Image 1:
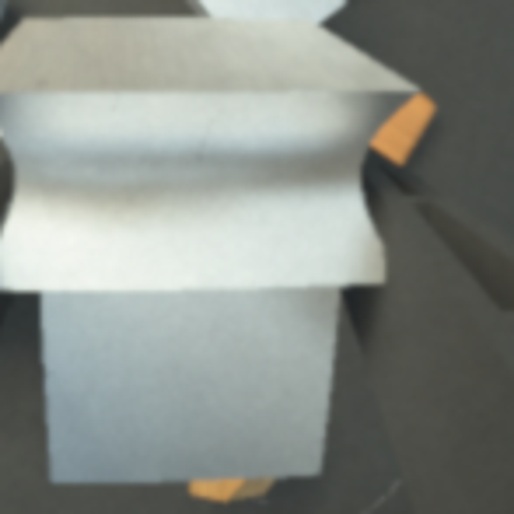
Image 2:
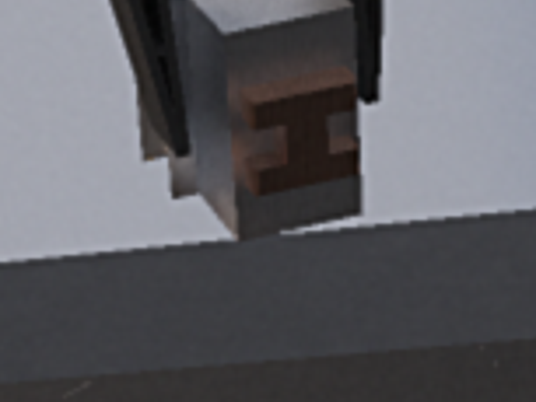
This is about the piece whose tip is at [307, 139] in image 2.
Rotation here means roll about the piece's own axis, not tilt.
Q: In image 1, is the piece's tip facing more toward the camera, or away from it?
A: away
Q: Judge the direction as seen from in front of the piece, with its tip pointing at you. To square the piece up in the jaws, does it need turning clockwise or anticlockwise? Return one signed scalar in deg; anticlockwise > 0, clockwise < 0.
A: 4.1
